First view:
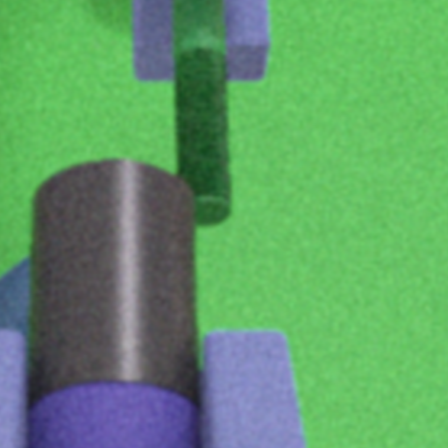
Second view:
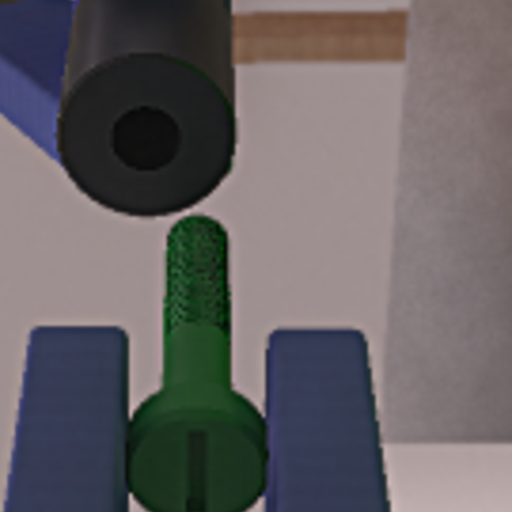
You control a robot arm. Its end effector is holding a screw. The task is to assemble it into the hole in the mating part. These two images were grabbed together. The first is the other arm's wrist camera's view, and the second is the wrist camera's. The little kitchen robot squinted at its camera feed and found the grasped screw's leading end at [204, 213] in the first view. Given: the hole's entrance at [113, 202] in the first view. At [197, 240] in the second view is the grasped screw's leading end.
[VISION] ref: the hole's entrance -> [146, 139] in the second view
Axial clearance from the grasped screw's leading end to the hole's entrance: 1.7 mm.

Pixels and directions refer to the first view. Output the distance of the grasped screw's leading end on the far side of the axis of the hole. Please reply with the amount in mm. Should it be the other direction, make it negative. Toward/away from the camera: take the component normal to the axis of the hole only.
5.2
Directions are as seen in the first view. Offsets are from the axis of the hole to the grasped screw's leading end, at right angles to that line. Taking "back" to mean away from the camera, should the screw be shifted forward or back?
forward
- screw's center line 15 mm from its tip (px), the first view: [200, 96]
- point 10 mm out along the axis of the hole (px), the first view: [112, 121]
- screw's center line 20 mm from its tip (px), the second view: [197, 354]
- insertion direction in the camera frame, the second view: [0.01, -0.55, 0.83]
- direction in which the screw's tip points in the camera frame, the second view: [0.01, -0.55, 0.83]
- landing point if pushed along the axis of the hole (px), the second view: [197, 232]
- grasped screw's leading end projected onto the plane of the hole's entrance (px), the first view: [205, 228]
